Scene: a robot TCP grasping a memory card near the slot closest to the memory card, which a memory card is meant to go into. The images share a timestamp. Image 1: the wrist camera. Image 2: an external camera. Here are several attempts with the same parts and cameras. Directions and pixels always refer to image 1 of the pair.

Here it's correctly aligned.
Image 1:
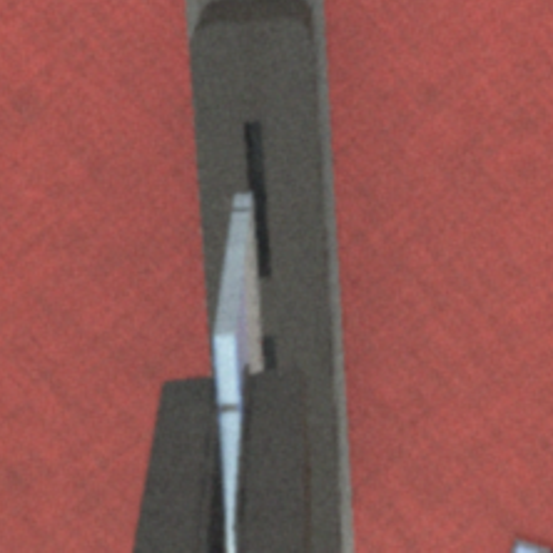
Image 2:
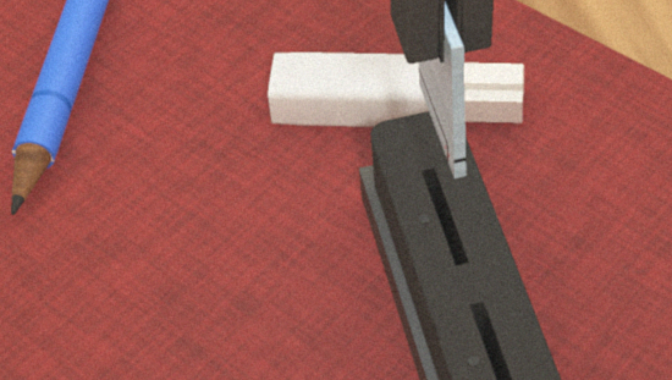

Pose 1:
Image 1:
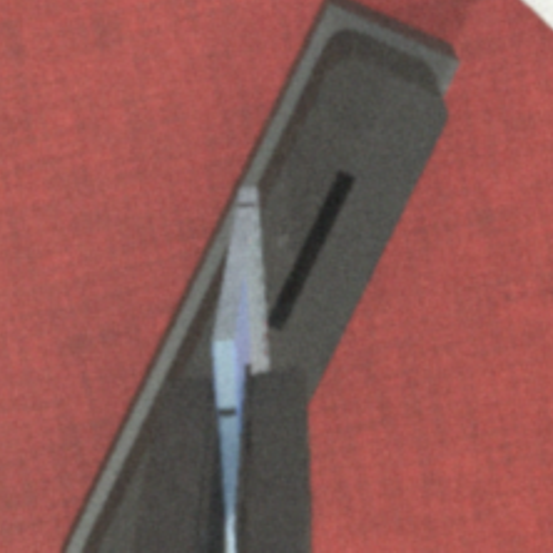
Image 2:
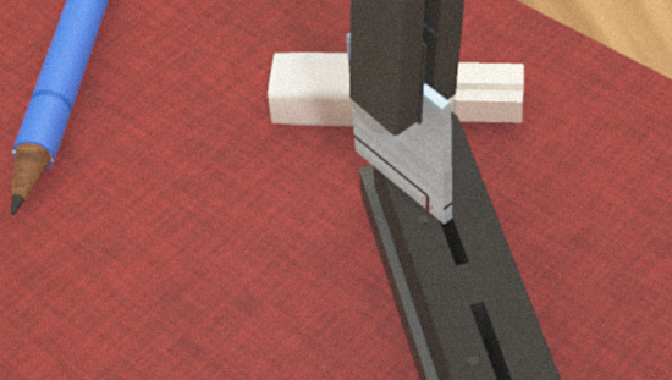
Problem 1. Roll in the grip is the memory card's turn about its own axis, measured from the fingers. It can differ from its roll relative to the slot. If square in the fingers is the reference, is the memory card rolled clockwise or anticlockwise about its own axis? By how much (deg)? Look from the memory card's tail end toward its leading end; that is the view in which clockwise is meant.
0 degrees

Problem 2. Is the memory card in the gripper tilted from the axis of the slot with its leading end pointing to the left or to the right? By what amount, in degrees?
right, 1 degree

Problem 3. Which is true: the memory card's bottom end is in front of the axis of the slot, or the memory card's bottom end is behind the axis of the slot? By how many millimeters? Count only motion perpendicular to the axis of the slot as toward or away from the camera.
in front, 2.8 mm

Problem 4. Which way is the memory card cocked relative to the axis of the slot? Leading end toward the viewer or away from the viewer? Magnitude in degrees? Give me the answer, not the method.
toward, 2 degrees
